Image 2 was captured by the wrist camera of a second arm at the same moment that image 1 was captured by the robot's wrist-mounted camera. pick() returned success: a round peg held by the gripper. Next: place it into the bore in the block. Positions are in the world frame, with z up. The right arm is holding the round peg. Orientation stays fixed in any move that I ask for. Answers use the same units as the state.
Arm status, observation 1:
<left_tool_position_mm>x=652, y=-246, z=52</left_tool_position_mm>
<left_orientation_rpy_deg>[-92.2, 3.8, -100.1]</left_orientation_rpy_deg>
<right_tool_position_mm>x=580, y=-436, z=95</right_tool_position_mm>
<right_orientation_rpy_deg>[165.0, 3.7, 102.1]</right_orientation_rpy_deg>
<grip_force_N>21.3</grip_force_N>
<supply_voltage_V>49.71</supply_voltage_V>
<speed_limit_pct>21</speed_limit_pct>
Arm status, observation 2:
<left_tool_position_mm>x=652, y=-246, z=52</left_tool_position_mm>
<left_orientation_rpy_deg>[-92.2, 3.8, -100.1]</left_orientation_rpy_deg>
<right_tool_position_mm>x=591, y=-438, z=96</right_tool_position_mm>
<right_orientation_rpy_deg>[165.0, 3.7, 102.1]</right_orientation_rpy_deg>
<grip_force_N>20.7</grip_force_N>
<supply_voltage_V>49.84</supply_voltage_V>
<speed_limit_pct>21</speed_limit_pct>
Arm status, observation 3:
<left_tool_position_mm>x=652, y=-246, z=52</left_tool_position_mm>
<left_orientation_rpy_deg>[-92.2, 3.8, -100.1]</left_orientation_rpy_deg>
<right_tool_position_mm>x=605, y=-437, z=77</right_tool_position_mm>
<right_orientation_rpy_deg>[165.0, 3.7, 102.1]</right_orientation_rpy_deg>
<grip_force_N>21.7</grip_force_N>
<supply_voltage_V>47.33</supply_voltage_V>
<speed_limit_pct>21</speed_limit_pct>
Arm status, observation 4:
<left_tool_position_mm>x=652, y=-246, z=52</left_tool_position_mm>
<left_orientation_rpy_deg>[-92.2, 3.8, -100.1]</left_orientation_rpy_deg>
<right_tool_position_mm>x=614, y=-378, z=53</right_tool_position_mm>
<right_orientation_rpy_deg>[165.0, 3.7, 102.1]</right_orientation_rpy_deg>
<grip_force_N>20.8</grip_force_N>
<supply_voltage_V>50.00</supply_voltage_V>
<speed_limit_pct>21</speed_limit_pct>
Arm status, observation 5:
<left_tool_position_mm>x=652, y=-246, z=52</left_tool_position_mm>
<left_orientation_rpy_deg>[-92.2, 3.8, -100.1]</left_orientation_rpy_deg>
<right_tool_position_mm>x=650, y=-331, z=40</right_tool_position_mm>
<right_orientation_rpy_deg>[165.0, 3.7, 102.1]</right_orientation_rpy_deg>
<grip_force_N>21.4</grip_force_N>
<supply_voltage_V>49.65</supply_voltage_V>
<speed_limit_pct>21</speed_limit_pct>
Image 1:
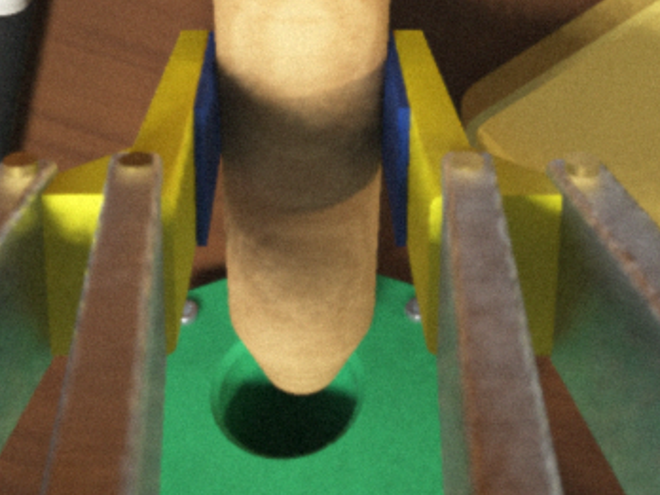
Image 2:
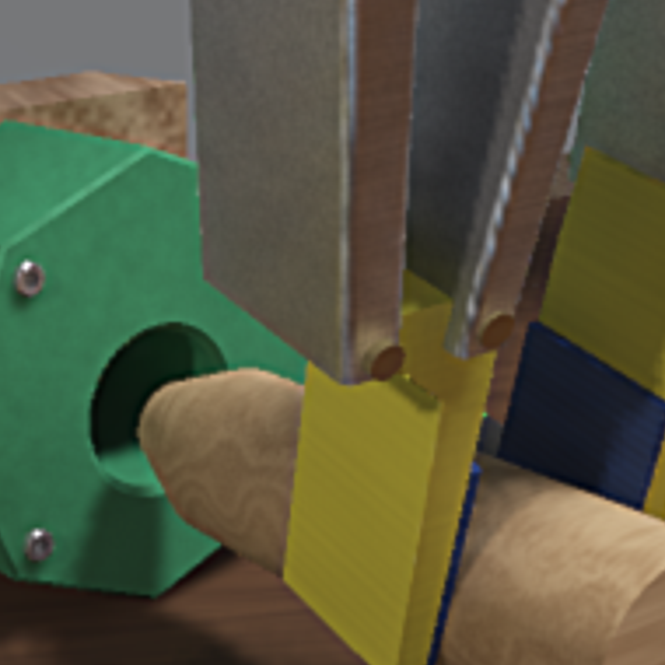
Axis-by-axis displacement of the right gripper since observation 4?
x=36, y=47, z=-13
